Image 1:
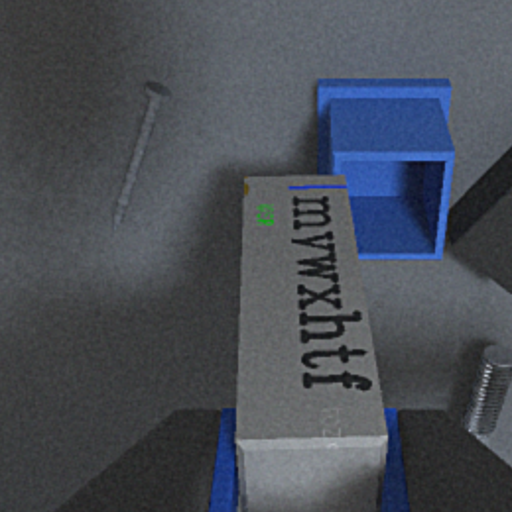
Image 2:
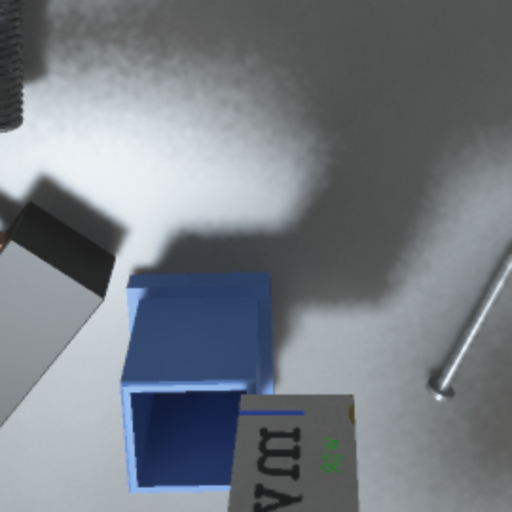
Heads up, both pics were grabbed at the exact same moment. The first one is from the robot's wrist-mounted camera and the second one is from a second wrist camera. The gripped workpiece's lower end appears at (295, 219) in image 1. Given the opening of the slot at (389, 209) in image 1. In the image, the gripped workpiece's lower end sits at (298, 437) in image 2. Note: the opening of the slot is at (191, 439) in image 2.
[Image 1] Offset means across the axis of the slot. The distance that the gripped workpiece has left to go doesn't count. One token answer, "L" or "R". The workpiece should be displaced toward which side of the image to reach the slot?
R
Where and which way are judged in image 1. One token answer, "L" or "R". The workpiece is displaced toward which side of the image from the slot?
L
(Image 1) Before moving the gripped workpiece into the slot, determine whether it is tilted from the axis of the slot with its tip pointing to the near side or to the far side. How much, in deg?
0 deg
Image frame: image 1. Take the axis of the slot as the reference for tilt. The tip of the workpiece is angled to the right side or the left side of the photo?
It is angled to the left side.
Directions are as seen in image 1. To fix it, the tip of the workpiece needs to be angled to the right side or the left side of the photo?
It needs to be angled to the right side.
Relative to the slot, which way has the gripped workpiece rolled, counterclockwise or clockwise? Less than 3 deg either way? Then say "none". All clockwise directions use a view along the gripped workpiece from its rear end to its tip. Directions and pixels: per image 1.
none
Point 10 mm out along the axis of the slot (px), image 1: (394, 239)
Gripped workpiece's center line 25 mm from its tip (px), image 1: (300, 304)
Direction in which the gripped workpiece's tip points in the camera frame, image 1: [-0.04, -0.68, 0.73]
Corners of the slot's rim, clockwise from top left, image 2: (130, 392), (246, 389), (249, 484), (137, 487)
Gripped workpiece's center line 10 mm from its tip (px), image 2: (296, 487)
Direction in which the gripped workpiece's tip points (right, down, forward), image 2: [0.03, -0.32, 0.95]
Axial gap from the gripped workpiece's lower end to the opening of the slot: 1.4 mm
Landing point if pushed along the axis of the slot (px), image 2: (298, 431)
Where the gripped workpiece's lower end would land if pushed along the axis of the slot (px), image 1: (295, 215)
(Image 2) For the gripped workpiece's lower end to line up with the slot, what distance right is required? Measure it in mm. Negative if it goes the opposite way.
-15.5
